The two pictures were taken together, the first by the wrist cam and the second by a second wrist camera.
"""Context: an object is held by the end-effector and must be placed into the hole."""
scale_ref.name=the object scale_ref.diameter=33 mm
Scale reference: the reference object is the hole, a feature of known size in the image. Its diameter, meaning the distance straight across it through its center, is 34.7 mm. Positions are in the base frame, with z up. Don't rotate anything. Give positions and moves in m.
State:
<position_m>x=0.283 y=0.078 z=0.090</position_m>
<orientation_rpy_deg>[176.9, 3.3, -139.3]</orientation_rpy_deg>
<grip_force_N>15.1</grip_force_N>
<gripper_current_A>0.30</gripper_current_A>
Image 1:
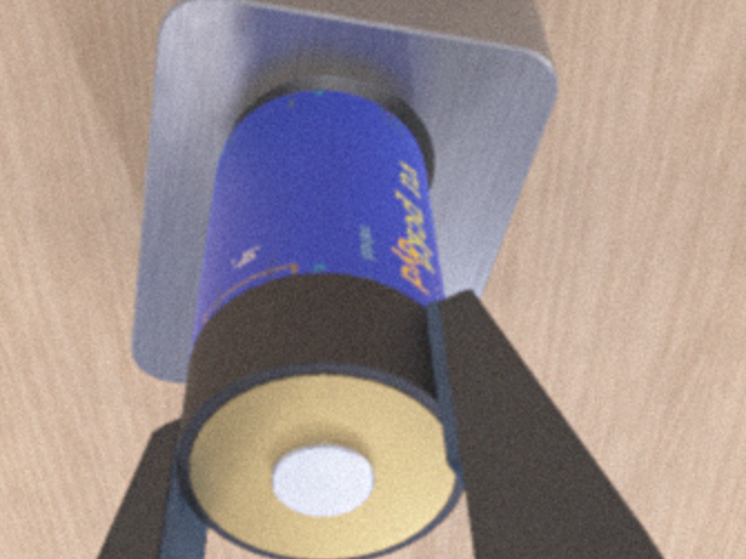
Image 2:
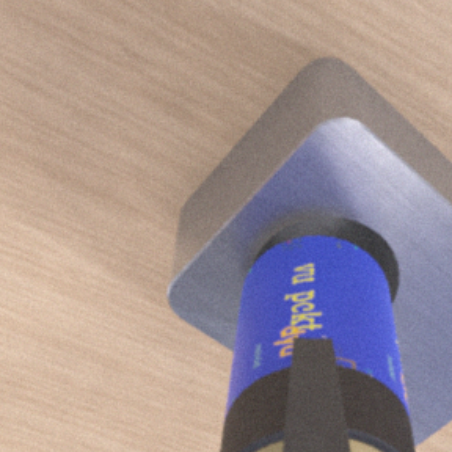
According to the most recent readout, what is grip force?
15.1 N
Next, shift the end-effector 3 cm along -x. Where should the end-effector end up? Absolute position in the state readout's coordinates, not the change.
x=0.253 y=0.078 z=0.090
